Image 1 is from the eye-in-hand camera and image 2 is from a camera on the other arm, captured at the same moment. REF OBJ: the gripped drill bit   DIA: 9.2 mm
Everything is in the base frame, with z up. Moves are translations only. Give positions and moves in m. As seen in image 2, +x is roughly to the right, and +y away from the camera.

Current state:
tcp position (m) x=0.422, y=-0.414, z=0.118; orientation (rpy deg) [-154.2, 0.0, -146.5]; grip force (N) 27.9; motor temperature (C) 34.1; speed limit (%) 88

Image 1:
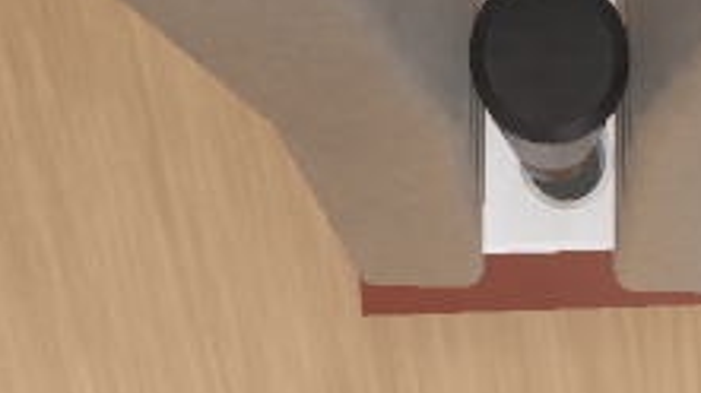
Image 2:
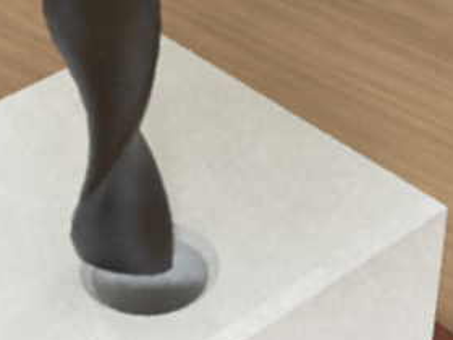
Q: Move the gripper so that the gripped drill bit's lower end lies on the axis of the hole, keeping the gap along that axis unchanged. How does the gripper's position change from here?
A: x=0.002, y=0.000, z=0.000
